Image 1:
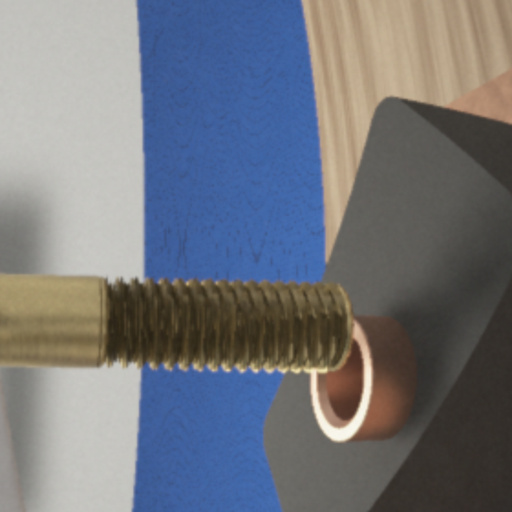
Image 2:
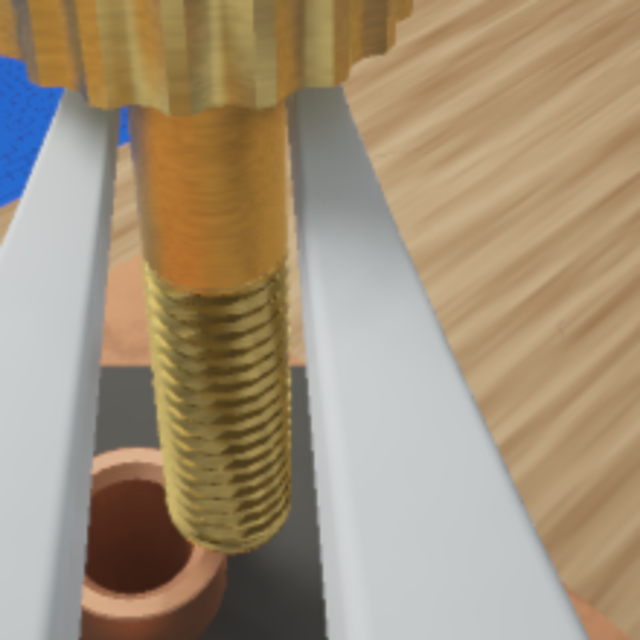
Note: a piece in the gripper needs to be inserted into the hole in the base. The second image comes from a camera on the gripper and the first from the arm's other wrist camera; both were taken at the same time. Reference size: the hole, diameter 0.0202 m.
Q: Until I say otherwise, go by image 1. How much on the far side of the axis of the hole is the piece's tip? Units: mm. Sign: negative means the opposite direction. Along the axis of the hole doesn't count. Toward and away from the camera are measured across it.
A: -10

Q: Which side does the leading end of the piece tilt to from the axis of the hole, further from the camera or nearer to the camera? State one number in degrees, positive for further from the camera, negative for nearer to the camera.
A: -4
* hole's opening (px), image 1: (339, 378)
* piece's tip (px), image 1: (336, 327)
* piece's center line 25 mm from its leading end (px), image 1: (232, 325)
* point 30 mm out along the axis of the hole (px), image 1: (226, 377)
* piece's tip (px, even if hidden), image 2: (229, 500)
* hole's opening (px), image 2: (133, 527)
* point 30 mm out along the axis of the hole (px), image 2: (126, 408)
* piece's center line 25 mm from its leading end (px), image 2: (222, 391)
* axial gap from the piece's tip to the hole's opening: 7 mm
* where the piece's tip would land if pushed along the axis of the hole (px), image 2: (228, 526)
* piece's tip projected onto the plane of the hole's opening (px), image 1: (361, 328)

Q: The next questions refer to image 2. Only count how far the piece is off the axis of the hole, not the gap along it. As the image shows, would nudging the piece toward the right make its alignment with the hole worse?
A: Yes

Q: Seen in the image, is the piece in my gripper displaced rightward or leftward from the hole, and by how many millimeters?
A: Rightward, 15 mm

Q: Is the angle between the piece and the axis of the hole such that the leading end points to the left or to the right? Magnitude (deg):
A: 3° right
